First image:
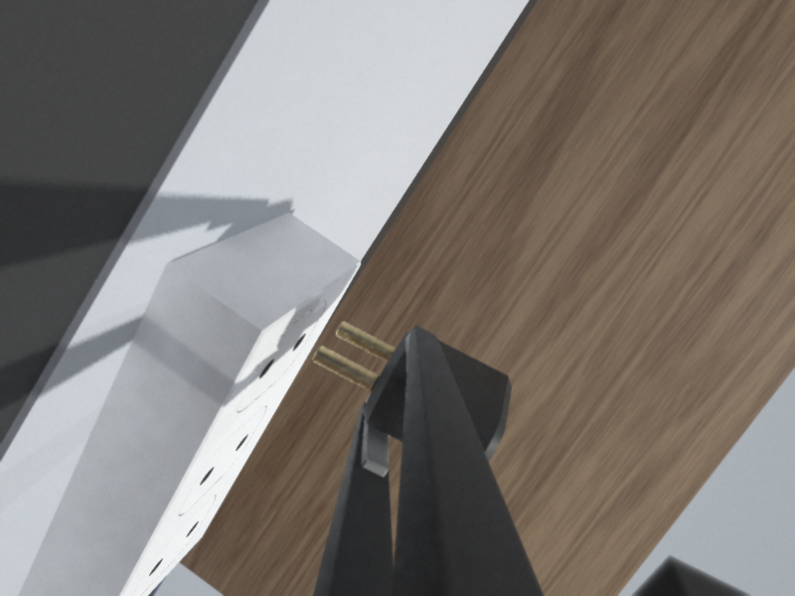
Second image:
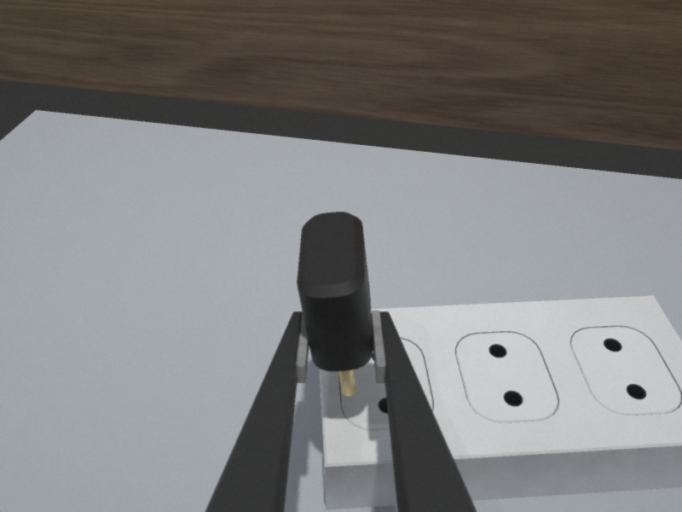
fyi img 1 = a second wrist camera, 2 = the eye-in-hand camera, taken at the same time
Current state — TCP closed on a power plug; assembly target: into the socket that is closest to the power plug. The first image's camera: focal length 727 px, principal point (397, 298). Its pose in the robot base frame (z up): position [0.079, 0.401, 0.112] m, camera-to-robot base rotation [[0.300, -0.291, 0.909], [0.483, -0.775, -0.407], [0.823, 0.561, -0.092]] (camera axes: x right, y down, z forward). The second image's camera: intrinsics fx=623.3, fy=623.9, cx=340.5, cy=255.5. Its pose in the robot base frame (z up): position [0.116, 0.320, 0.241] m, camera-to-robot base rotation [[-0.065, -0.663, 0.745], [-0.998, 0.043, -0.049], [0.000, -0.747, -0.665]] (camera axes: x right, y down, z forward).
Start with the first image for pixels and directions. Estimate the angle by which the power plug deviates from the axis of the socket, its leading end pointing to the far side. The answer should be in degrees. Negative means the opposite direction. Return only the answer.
-1

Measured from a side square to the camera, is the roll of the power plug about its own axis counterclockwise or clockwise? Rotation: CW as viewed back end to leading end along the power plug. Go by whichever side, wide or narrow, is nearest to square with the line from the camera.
counterclockwise

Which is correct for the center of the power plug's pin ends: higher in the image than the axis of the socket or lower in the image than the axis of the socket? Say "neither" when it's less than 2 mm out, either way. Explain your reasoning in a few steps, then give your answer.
Leading end at (327, 339), socket at (283, 354)
Gap along the axis ≈ 8.0 mm
Pushed straight in, it lands at (302, 321)
Its miss has a component of 37.7 px toward the top of the picture
Scale that way ≈ 3.95 px/mm
Offset = 37.7 / 3.95 = 9.5 mm
So: higher

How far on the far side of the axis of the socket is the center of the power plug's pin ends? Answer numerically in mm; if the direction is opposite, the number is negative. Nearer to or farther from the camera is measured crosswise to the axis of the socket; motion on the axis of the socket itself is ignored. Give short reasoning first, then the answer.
The first image: leading end at (327, 339), socket at (283, 354)
The second image: leading end at (348, 367), socket at (384, 380)
Let g be the gap along the axis, d the offset away from the first image's camera, and s the offset downward in the first image
s ≈ -9.5 mm
In the first image it looks 6.7 mm out along the axis: 0.98 g + 0.17 d = 6.7
In the second image it looks 2.9 mm out along the axis: 0.61 g + 0.74 d - 0.29 s = 2.9
Solving: g = 7.9 mm, d = -6.3 mm
So: -6.3

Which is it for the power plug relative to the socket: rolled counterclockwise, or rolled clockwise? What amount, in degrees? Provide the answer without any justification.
4° clockwise

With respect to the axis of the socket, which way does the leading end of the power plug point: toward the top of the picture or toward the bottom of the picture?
down
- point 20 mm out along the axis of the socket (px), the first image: (346, 399)
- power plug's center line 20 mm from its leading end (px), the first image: (398, 376)
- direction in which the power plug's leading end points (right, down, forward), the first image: [-0.89, -0.45, 0.07]
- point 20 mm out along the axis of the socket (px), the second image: (387, 339)
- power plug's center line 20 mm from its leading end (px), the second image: (341, 320)
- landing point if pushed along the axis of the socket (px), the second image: (348, 383)

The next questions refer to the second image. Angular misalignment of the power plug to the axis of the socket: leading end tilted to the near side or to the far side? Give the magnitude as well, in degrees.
3° to the near side

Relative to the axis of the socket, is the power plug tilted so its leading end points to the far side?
no
